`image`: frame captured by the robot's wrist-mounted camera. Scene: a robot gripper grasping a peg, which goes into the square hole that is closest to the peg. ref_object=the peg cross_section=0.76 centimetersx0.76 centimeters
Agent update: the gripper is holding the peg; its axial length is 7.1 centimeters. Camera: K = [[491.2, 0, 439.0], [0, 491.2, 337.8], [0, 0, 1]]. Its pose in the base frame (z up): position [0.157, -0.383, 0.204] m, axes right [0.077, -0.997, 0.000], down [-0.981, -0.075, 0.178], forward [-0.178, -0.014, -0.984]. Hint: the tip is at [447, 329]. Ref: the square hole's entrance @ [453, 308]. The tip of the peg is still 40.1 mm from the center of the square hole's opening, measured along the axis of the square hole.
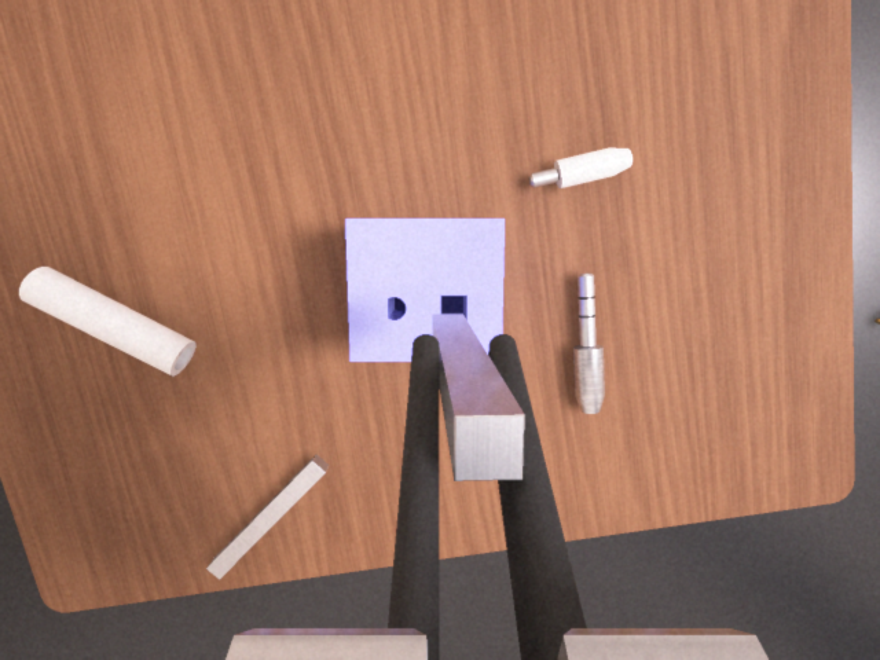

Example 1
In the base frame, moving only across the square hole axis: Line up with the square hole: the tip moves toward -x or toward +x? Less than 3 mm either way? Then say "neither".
neither

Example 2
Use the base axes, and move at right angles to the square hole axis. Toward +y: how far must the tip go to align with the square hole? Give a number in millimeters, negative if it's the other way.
-2.6

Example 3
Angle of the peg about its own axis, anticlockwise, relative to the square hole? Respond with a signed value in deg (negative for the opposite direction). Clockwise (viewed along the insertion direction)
0.0

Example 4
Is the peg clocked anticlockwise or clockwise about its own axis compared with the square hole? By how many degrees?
0.0°

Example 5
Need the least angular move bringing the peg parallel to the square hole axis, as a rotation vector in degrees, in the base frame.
[-3, 1, 0]

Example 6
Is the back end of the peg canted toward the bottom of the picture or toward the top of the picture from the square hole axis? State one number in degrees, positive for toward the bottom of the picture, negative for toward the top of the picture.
1.4

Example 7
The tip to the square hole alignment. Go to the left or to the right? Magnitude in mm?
2.6 mm right

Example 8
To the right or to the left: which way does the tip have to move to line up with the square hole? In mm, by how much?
2.6 mm right

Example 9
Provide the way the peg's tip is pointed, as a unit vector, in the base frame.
[0.02, 0.05, -1.00]

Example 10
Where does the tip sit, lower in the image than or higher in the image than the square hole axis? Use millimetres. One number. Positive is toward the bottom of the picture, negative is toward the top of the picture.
0.4

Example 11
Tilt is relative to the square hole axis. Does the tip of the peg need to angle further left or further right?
Further right

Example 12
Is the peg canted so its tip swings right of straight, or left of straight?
Left
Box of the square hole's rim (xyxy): [440, 295, 466, 321]
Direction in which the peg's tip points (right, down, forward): [-0.05, -0.20, 0.98]
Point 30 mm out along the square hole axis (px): [456, 321]
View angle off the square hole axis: 7.0°
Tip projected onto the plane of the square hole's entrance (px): [445, 309]
